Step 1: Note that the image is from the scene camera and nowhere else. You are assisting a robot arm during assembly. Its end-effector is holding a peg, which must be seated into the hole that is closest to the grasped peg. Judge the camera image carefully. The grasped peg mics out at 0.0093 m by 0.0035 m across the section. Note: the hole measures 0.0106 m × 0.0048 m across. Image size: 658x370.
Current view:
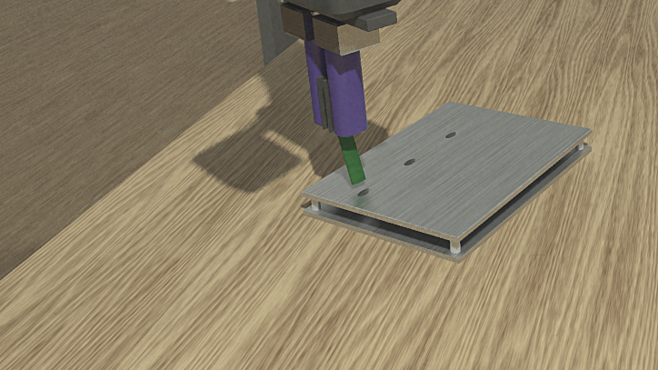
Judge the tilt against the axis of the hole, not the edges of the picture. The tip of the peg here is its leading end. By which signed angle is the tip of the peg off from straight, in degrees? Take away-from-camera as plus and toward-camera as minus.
-10°

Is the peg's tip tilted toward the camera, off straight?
Yes.

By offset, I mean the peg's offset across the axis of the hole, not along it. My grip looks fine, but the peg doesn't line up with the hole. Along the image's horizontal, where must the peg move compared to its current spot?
To the right of it.

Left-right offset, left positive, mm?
2.5 mm

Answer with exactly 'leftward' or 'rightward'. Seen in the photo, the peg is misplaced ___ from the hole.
leftward

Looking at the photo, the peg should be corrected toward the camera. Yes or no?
Yes

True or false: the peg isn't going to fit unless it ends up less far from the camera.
True

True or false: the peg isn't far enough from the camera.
False

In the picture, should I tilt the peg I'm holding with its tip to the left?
Yes
